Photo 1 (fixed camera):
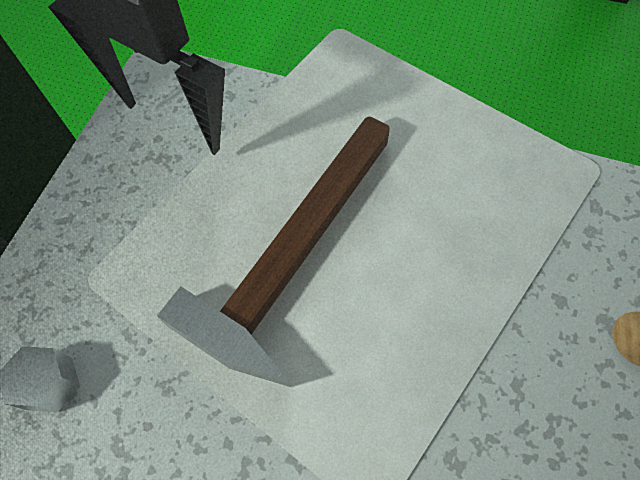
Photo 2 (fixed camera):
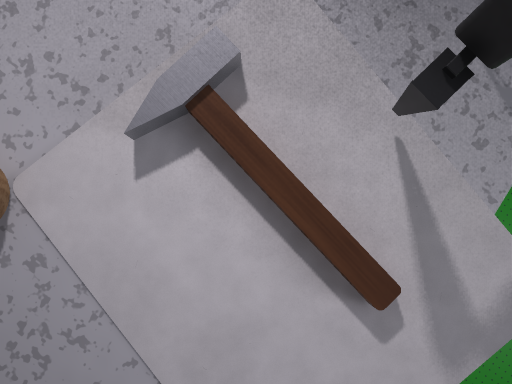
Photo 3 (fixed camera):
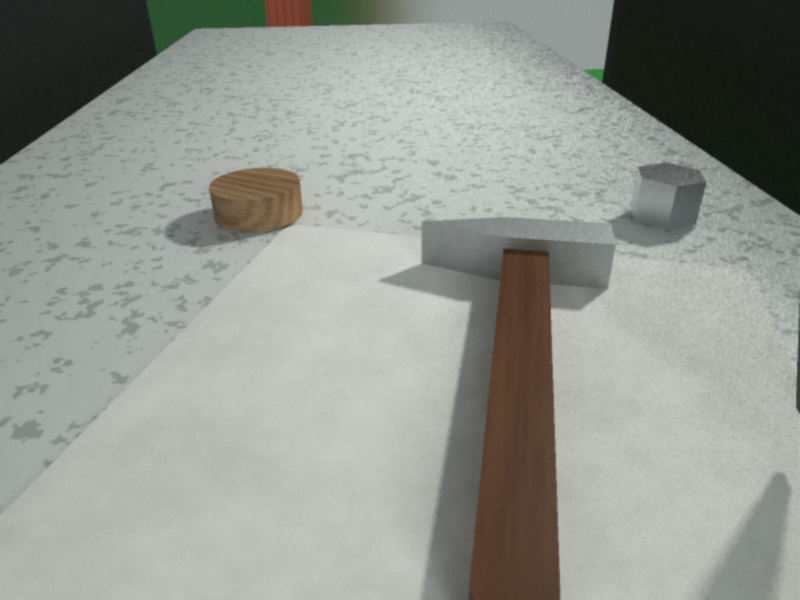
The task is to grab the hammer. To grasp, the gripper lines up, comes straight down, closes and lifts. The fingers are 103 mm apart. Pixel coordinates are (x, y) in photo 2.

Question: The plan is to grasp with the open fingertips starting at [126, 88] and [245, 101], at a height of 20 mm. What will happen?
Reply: It slips out of the fingers as they lift.
